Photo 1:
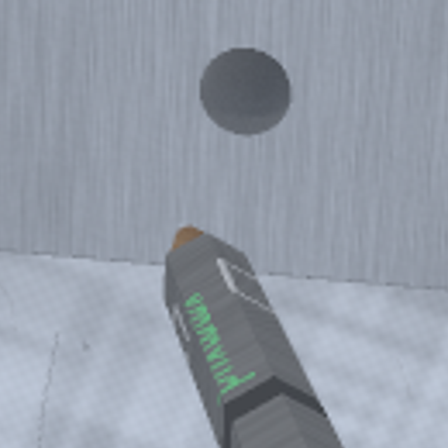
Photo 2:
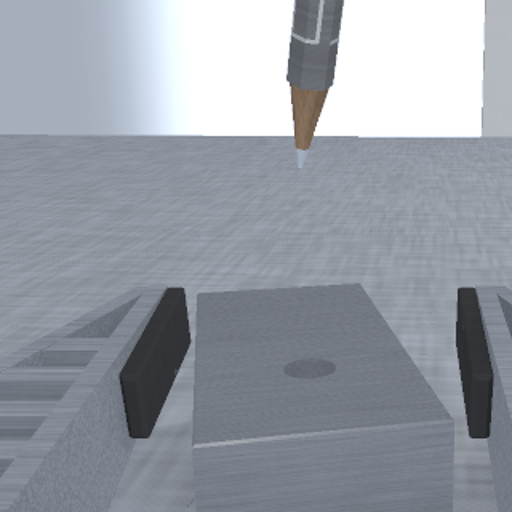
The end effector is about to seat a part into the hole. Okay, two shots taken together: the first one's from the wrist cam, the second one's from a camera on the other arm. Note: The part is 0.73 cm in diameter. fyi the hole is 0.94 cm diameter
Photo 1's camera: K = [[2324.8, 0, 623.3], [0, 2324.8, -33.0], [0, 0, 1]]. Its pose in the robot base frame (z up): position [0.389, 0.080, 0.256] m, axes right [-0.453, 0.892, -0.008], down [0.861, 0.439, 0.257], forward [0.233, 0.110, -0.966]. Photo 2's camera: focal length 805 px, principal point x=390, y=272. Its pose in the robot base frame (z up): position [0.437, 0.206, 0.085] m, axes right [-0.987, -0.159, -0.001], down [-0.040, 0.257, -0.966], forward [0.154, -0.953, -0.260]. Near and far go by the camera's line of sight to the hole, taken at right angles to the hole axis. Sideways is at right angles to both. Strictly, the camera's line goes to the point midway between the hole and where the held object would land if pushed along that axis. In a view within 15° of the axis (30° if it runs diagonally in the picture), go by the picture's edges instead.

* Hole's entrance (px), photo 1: x=245, y=91
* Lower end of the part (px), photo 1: x=182, y=226
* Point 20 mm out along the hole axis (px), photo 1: x=209, y=158
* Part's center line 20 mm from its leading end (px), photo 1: x=213, y=297
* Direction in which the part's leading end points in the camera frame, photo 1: [-0.30, -0.17, 0.94]
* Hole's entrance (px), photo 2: x=309, y=368
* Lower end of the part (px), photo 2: x=299, y=167
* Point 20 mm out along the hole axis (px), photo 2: x=306, y=258
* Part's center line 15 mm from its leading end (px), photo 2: x=310, y=79
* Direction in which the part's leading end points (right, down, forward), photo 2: [-0.16, 0.85, 0.51]
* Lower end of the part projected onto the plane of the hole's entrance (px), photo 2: x=306, y=369
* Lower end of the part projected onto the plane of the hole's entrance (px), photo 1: x=249, y=98
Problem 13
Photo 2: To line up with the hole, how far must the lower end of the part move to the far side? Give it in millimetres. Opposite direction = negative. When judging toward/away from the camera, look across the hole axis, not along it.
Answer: 0.5
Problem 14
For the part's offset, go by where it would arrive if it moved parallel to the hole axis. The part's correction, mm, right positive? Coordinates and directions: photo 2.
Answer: 0.6 mm
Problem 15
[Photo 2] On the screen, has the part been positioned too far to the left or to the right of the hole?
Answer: It has been positioned too far to the left.
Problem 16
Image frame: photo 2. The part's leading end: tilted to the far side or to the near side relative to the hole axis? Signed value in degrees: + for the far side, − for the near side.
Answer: 17
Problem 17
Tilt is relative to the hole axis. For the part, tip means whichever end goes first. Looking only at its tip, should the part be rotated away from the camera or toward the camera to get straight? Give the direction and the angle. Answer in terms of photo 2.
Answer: Toward the camera, 17°
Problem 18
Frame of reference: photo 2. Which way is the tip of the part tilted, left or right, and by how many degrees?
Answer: Left, 8 degrees
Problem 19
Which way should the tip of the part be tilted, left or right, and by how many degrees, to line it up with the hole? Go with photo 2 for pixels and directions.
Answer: Right, 8 degrees
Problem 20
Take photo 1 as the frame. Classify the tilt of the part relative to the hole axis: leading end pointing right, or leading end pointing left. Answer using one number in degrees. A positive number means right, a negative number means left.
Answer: -14
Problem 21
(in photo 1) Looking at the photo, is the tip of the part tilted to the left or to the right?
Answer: To the left.
